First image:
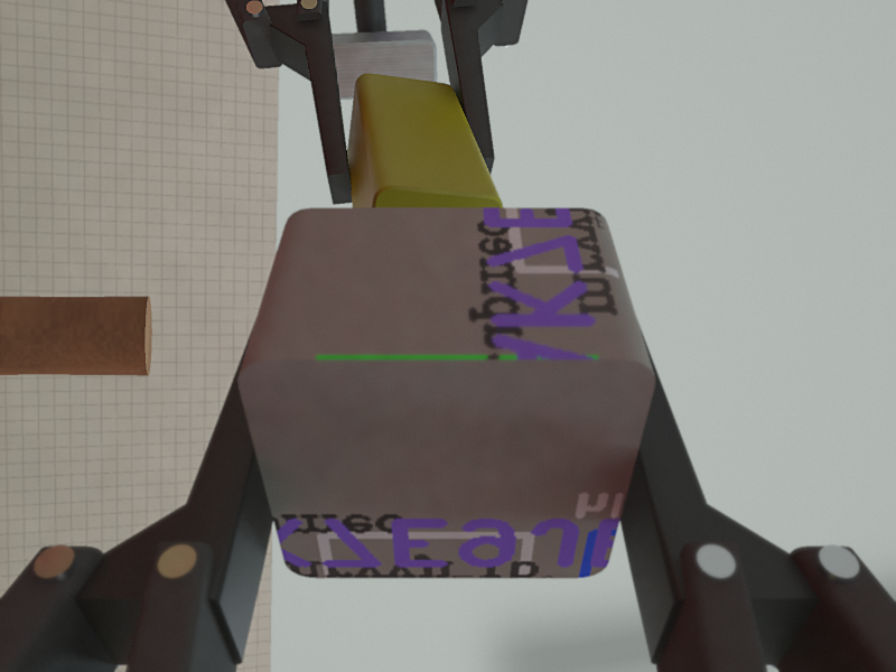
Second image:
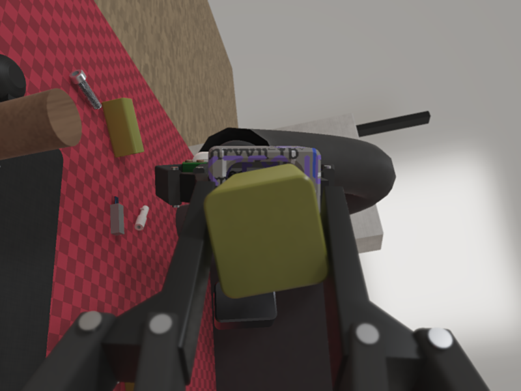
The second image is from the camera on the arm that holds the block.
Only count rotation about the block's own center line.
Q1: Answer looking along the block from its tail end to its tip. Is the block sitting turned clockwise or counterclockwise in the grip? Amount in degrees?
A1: 13 deg counterclockwise
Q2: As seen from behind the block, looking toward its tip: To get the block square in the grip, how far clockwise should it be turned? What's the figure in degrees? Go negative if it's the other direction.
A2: 13
